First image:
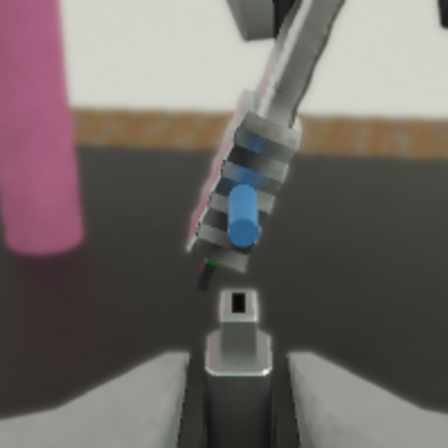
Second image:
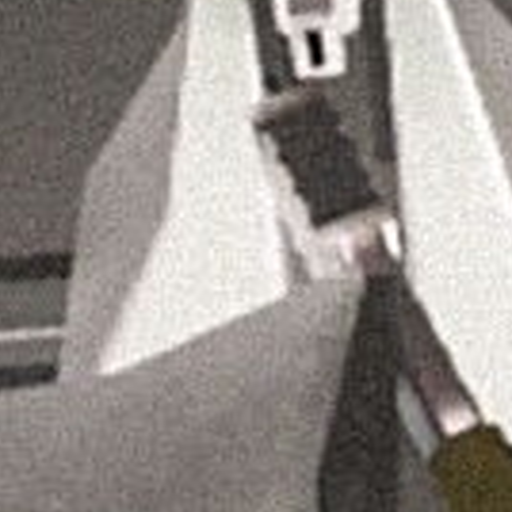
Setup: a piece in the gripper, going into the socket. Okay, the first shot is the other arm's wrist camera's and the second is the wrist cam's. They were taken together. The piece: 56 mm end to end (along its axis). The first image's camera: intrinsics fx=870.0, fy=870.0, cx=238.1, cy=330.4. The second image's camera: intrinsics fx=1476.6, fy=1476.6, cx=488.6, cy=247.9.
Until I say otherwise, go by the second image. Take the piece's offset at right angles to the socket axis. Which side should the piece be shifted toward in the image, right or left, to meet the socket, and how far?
Right, 4 mm

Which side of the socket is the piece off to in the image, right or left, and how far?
Left, 4 mm

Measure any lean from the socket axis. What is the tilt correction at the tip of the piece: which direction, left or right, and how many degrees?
Right, 21°

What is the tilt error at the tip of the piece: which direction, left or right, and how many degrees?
Left, 21°

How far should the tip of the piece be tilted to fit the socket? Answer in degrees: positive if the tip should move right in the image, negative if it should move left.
+21°

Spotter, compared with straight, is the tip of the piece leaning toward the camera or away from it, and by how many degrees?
Away from the camera, 3°

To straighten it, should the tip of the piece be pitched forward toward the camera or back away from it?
The tip should be pitched forward toward the camera.

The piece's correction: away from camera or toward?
Toward the camera.

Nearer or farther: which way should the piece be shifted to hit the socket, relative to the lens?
Nearer

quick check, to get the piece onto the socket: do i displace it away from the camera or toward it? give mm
toward the camera, 2 mm
